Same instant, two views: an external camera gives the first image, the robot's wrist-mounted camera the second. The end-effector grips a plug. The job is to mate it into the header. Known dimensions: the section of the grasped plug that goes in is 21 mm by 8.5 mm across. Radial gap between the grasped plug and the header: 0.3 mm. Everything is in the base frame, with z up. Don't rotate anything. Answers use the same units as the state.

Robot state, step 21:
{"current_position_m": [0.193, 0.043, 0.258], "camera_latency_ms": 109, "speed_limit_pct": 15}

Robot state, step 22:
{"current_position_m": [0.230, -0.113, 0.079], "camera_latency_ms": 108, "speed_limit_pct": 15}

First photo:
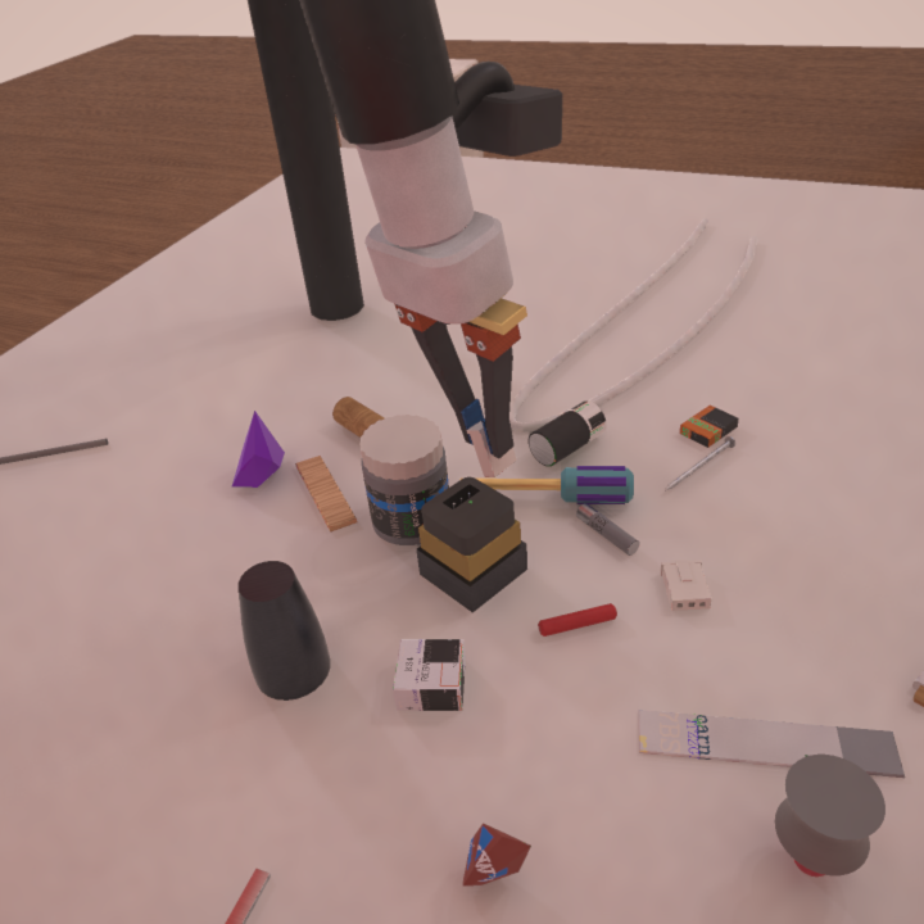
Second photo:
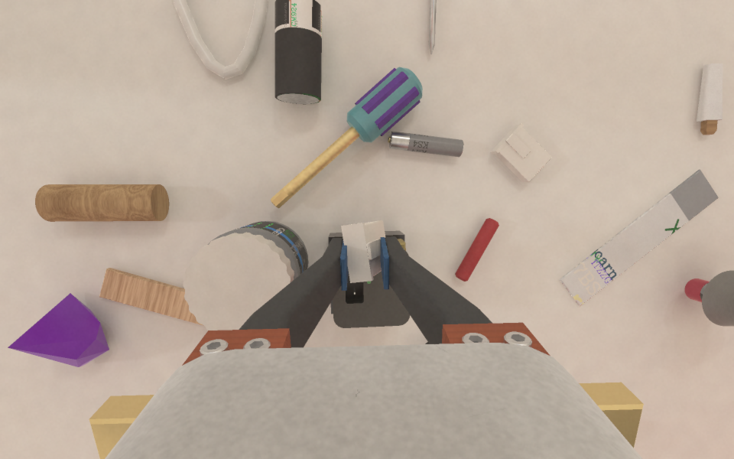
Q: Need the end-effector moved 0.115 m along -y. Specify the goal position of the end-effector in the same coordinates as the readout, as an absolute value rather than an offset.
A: [0.230, -0.228, 0.079]
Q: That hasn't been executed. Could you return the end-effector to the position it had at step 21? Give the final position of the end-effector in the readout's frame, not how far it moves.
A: [0.193, 0.043, 0.258]
